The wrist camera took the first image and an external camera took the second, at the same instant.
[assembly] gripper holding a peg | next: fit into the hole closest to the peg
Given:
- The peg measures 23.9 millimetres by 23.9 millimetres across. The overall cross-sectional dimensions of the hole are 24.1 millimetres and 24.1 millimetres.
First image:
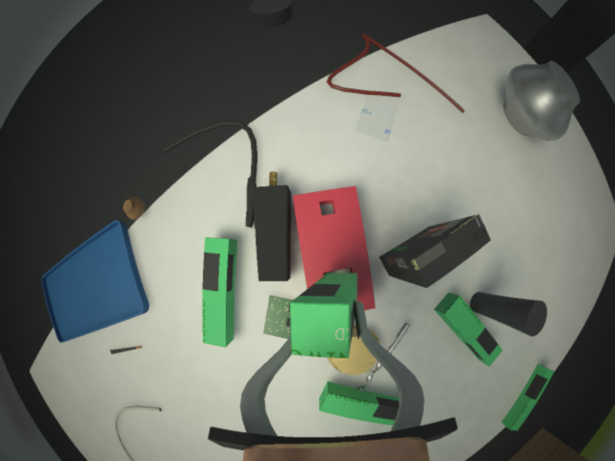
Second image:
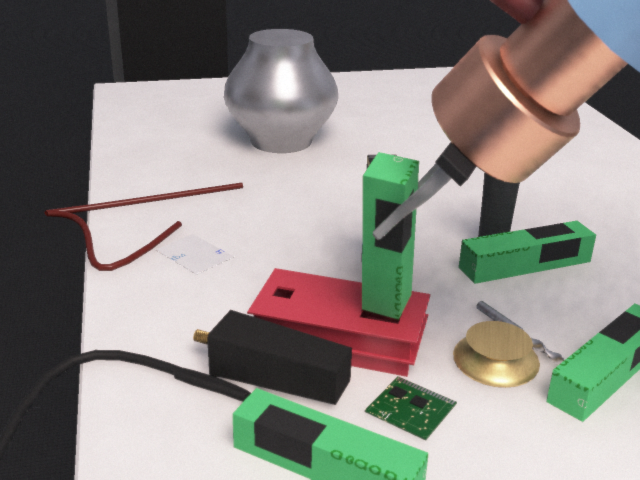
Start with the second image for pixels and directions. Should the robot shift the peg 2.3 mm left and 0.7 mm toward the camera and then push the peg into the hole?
Not yet. Swing the peg's tail end 10.8 degrees away from the camera, pivoting on its tip. Twist it 8.2 degrees counterclockwise, as seen from its tail end. Then make that move, and guide it straight in.

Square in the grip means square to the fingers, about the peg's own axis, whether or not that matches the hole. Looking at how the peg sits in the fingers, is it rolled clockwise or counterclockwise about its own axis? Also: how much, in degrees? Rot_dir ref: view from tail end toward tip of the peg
Counterclockwise, 0.1 degrees
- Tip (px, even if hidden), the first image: (342, 287)
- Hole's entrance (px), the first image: (339, 284)
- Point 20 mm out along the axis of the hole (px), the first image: (342, 288)
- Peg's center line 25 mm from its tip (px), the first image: (338, 294)
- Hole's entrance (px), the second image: (382, 309)
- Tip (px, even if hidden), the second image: (386, 302)
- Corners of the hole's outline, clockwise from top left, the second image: (367, 296), (405, 302), (398, 323), (359, 316)
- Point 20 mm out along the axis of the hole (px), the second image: (384, 282)
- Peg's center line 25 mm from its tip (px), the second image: (387, 272)
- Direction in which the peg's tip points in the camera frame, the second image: [0.03, 0.77, 0.64]
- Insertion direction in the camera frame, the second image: [-0.02, 0.87, 0.49]
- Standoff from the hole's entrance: 5.3 mm
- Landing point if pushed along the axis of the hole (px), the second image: (386, 309)
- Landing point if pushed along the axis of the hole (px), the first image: (341, 286)

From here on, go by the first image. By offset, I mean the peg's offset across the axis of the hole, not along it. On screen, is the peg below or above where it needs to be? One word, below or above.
below
